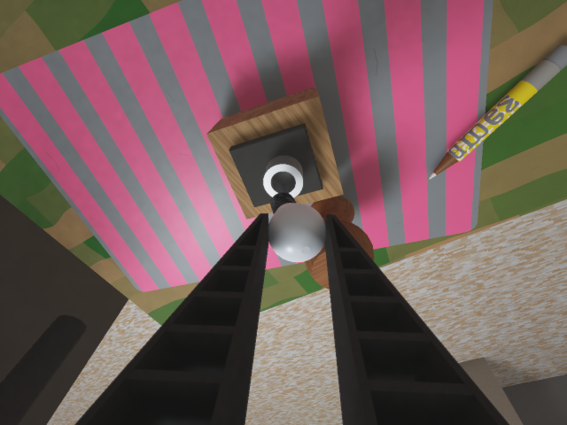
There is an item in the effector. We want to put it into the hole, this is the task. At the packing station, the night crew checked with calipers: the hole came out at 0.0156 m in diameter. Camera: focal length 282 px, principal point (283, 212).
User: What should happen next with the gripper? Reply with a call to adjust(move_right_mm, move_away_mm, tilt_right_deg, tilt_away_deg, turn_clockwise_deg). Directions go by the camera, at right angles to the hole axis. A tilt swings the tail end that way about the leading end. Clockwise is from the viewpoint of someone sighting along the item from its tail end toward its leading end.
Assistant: adjust(-0.6, -3.1, -16, 3, 0)

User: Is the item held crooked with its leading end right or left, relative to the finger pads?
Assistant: Left
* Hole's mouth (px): (283, 182)
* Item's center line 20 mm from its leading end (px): (291, 220)
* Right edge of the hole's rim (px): (295, 184)
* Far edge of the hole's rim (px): (281, 193)
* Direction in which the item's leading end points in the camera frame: [-0.23, -0.50, 0.84]
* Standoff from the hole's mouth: 18.6 mm
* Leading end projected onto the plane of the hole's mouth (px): (283, 187)
